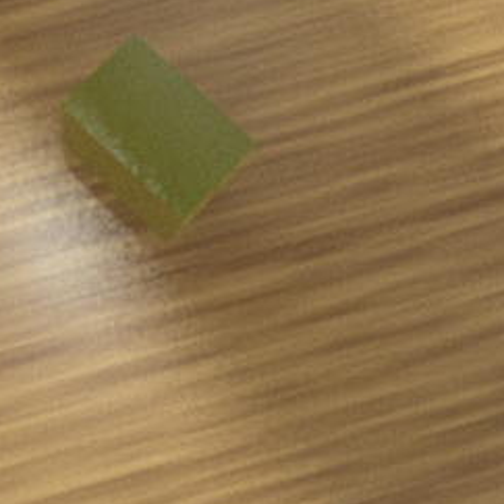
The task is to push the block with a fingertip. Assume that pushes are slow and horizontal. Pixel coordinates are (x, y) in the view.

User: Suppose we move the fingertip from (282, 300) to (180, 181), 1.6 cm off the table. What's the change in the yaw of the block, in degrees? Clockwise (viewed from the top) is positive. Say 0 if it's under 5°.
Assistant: 0
